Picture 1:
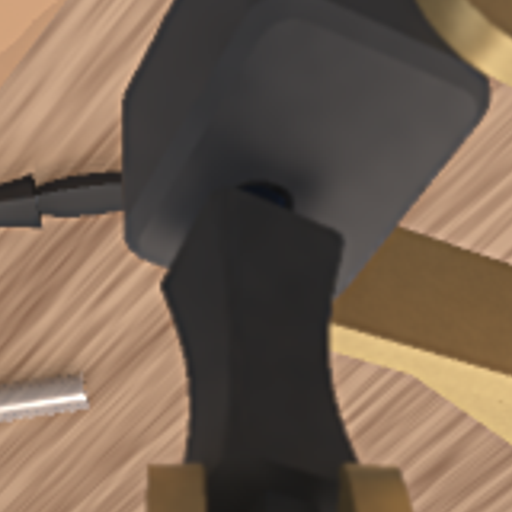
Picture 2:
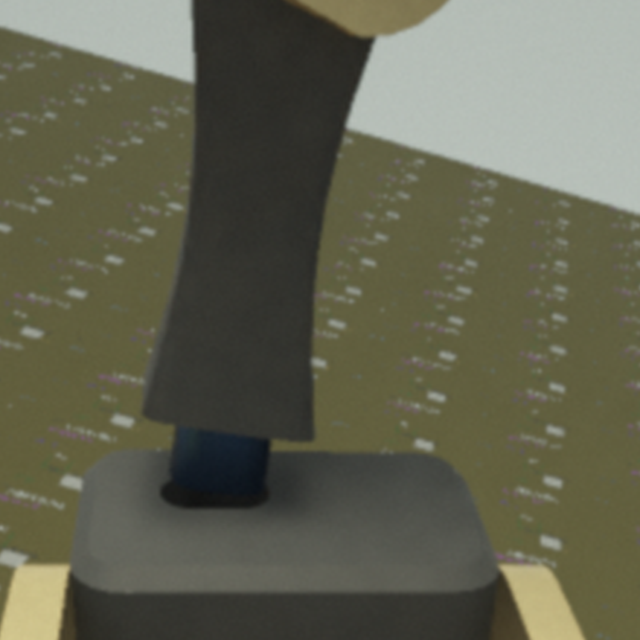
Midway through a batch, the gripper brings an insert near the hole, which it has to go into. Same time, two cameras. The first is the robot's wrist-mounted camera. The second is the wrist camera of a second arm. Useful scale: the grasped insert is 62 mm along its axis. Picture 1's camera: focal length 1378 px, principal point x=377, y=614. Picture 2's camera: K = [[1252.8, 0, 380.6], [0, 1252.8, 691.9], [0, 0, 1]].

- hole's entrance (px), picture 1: x=252, y=216
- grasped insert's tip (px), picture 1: x=249, y=219
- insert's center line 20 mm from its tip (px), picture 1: x=260, y=396
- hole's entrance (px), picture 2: x=215, y=492
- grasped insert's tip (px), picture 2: x=217, y=482
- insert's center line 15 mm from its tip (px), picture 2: x=245, y=269
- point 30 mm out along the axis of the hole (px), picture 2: x=212, y=23
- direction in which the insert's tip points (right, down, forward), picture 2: [-0.19, 0.85, 0.49]
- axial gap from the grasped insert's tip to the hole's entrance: 0.6 mm
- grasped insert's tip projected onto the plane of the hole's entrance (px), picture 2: x=217, y=489
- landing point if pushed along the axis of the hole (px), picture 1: x=248, y=213
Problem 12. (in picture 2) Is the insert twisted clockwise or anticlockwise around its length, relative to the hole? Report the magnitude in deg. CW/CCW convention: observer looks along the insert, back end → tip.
0 degrees
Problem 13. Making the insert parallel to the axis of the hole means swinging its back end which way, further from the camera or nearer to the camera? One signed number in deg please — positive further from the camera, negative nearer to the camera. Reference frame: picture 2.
-4
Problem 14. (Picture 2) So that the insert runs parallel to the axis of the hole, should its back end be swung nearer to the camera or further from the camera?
nearer
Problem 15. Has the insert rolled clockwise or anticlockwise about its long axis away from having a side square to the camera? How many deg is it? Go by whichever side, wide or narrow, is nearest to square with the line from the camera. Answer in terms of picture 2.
4 degrees anticlockwise
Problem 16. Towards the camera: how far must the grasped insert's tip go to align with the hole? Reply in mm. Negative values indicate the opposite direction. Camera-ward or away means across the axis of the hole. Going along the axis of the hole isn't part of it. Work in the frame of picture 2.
0.4
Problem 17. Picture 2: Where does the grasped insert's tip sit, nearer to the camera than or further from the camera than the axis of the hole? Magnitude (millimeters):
0.4 mm further
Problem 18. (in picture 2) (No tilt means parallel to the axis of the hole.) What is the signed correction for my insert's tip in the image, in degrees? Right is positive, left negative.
8°
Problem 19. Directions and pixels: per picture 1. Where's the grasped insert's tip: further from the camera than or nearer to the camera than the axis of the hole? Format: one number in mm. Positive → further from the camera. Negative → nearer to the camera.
-0.3
